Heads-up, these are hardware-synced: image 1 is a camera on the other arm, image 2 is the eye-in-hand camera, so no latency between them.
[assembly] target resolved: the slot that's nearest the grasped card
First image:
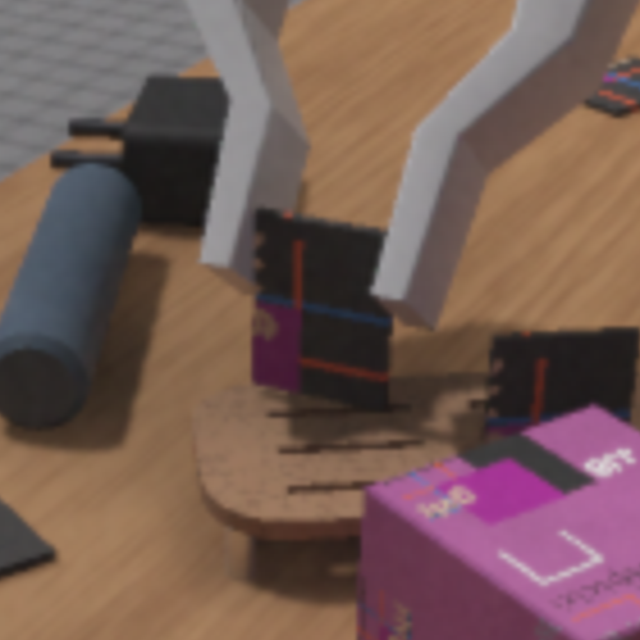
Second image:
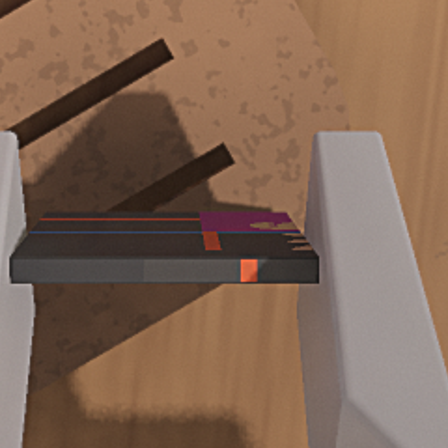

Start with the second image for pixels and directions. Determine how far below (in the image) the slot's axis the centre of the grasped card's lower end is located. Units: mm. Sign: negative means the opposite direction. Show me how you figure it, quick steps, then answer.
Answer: Leading end at (166, 221), slot at (126, 213)
Gap along the axis ≈ 1.7 mm
Pushed straight in, it lands at (166, 219)
Its miss has a component of 6.7 px down in the image
Scale that way ≈ 9.78 px/mm
Offset = 6.7 / 9.78 = 0.7 mm
Answer: 0.7
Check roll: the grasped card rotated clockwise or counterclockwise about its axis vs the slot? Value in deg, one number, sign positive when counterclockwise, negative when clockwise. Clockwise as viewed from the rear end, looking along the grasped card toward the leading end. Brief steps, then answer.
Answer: Across its leading end, its midline runs from (46, 221) to (285, 221)
Matched to the slot, that would run from (63, 281) to (269, 161)
So it's rolled about 30° clockwise
Answer: -30
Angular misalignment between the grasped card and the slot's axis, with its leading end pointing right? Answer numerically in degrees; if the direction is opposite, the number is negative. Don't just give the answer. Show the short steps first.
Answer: Leading end at (166, 221)
30 mm back along its center line: (164, 266)
If it were straight, that would be at (164, 266)
The difference has a component of 0.0 px right
At about 12.68 px/mm, that's 0.0 / 12.68 = 0.0 mm
Its rear end leans asin(0.0 / 30) = 0° that way
Answer: 0
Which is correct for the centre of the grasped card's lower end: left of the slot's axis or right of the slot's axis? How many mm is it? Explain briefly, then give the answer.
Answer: Leading end at (166, 221), slot at (126, 213)
Gap along the axis ≈ 1.7 mm
Pushed straight in, it lands at (166, 219)
Its miss has a component of 40.1 px right
Scale that way ≈ 9.84 px/mm
Offset = 40.1 / 9.84 = 4.1 mm
Answer: right, 4.1 mm
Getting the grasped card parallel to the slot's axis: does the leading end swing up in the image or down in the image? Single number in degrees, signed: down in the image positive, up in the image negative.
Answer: 0
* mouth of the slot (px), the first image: (339, 411)
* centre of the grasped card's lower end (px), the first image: (319, 395)
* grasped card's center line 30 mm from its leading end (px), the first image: (324, 232)
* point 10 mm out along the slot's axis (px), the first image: (341, 358)
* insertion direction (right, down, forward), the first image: [0.01, 0.82, 0.58]
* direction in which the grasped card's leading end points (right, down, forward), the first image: [0.01, 0.82, 0.58]
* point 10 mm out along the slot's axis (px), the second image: (122, 225)
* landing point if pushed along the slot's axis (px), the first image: (318, 404)
